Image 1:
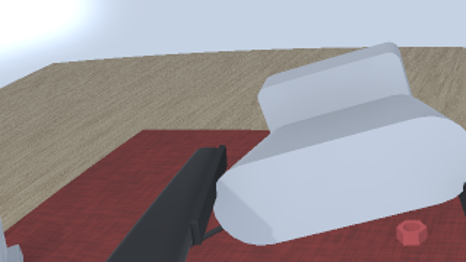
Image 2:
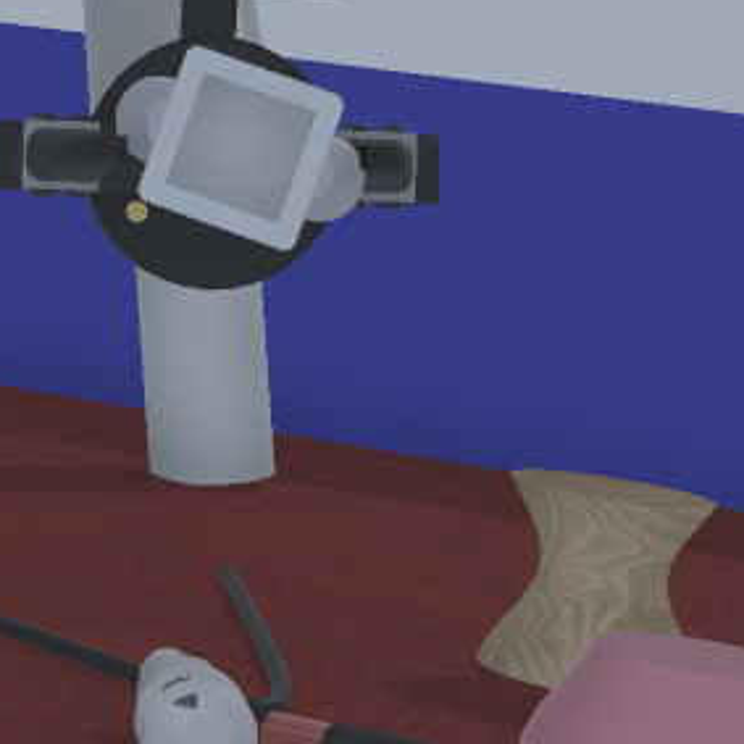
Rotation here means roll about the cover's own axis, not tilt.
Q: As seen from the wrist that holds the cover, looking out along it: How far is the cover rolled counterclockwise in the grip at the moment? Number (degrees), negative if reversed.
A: 18
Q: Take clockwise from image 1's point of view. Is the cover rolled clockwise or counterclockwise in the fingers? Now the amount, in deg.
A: Counterclockwise, 18 degrees
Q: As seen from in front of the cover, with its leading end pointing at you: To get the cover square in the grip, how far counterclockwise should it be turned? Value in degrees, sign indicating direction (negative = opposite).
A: 18
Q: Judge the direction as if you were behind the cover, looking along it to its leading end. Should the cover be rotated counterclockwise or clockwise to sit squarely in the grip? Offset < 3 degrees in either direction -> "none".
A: Clockwise
